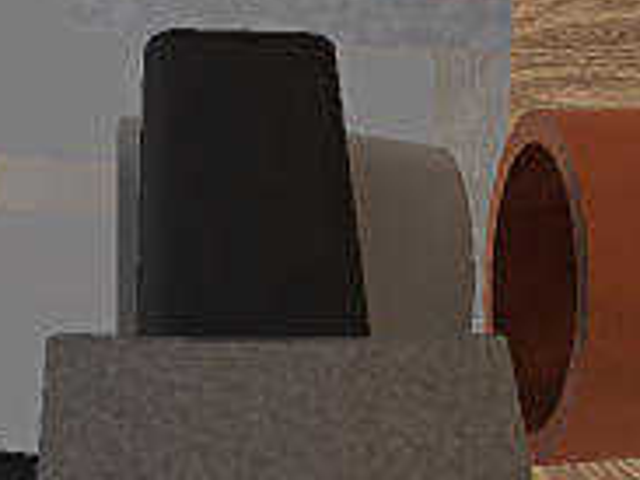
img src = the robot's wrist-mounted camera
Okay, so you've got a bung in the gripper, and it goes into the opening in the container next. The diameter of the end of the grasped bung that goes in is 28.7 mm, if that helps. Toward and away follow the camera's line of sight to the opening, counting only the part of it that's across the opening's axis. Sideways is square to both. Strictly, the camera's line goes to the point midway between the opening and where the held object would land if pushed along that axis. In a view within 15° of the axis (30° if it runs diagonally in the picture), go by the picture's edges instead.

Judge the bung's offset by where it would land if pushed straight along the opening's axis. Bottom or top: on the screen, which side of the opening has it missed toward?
top
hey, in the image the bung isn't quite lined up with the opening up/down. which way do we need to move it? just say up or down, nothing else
down
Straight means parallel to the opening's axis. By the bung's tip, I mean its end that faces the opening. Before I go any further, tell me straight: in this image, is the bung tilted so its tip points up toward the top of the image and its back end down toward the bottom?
Yes
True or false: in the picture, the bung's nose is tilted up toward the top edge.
True
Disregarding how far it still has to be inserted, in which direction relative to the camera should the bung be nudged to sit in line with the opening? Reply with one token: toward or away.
toward
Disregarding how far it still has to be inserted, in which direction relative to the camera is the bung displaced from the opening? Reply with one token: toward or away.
away
